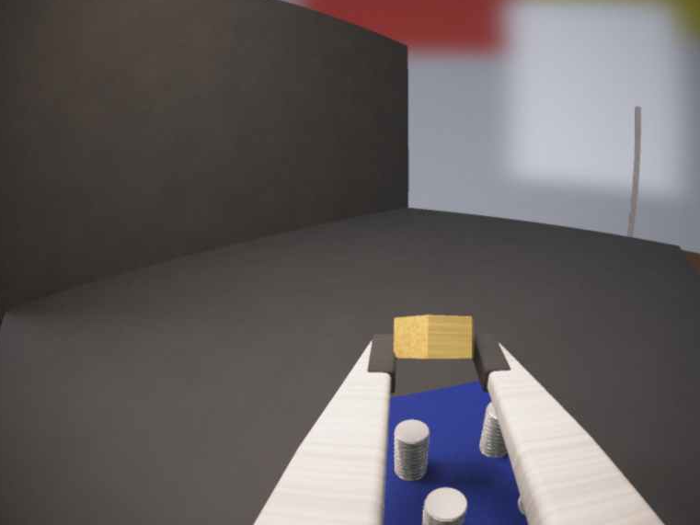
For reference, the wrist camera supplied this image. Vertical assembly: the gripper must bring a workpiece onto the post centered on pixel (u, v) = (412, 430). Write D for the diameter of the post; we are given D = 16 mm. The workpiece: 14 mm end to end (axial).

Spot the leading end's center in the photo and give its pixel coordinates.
(435, 358)
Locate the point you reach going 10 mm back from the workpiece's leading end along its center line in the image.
(435, 330)
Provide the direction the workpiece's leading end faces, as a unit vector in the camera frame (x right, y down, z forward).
[-0.02, 0.97, -0.24]
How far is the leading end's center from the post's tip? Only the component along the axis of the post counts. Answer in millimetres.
47.4 mm
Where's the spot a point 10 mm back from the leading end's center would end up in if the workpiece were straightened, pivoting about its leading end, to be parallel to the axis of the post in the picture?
(437, 333)
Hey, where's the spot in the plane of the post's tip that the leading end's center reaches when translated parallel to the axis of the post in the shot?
(428, 453)
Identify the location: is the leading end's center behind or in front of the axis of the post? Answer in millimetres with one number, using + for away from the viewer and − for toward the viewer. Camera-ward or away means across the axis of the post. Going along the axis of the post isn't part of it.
-13.6
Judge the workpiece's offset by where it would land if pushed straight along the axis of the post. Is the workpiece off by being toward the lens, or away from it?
Toward the lens, 13.6 mm.
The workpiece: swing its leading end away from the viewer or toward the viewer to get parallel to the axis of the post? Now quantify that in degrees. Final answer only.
away, 31°
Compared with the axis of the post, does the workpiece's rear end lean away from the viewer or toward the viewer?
away
